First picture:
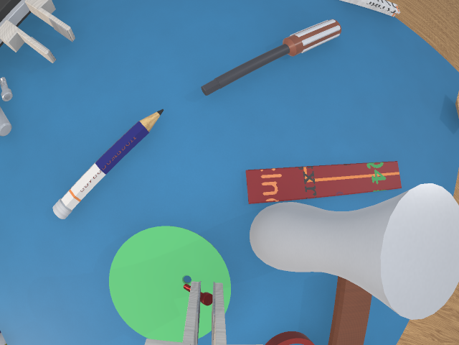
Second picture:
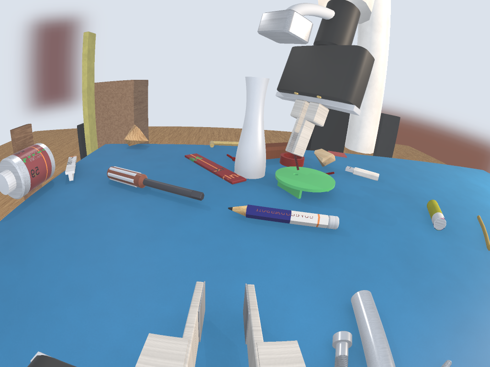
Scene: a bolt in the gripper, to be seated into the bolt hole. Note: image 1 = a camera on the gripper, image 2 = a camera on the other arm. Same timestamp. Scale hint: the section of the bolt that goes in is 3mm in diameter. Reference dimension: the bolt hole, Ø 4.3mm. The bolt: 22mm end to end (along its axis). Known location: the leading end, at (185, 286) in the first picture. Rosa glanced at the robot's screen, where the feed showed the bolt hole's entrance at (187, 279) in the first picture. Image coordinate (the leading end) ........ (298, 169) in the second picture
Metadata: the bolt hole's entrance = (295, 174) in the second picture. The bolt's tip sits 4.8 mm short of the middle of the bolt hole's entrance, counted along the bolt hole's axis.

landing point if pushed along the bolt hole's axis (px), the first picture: (186, 284)
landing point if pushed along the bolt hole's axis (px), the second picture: (297, 174)
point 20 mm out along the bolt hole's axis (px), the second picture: (298, 156)

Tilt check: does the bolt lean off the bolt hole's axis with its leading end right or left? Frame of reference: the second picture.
right
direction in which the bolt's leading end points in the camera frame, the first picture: [-0.57, 0.09, 0.82]

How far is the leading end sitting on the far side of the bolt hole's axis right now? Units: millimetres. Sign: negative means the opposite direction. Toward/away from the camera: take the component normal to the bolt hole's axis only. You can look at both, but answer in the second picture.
+1.7

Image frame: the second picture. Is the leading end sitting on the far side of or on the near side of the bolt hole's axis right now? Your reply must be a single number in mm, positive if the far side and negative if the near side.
+1.7
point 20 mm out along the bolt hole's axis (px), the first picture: (183, 289)
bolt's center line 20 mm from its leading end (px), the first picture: (205, 298)

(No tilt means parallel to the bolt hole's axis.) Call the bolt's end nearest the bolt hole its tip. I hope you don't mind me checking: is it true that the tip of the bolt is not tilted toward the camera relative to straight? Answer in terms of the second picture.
No

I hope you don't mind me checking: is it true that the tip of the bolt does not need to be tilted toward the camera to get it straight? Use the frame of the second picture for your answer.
Yes
